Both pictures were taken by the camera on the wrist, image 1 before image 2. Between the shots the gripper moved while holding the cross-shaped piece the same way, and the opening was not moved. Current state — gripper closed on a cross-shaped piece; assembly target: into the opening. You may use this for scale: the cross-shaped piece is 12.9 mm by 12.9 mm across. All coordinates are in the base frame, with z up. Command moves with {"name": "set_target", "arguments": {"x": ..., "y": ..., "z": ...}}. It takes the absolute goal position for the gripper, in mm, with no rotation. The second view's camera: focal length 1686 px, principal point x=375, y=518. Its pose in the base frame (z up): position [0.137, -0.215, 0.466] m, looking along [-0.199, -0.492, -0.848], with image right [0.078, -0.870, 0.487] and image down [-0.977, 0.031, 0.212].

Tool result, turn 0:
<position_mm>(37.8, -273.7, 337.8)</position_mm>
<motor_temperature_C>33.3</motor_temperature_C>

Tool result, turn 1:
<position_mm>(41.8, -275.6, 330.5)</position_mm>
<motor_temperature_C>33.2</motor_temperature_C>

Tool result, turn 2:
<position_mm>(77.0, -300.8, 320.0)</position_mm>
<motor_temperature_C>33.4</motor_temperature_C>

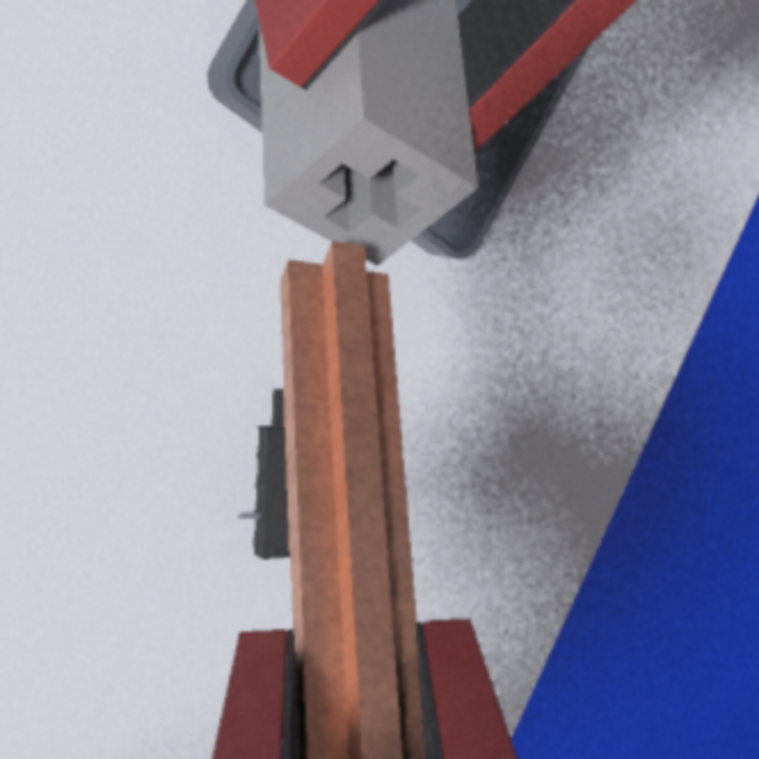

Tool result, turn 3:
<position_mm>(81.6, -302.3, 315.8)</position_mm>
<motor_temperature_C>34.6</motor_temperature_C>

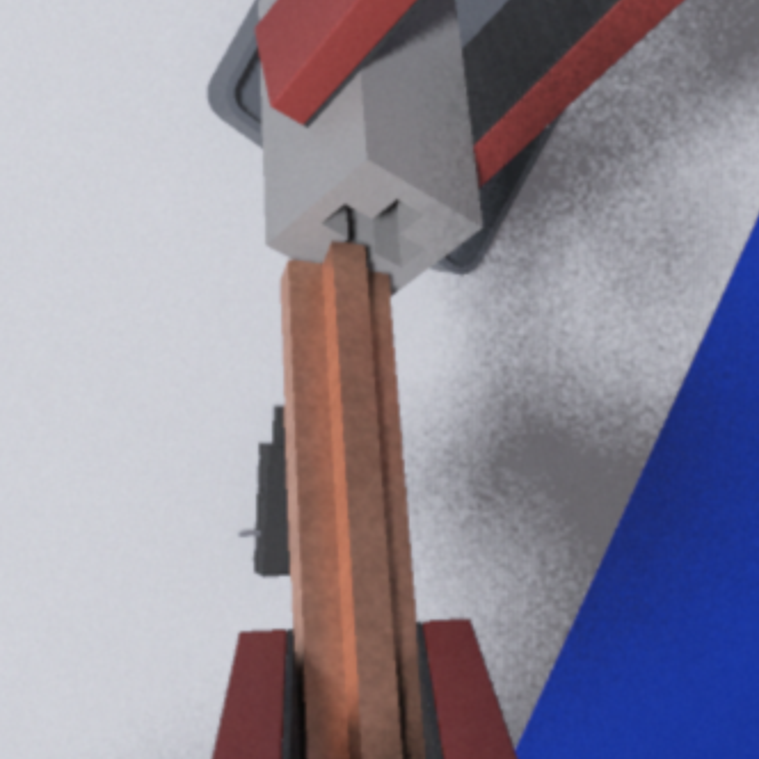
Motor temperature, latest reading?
34.6 C
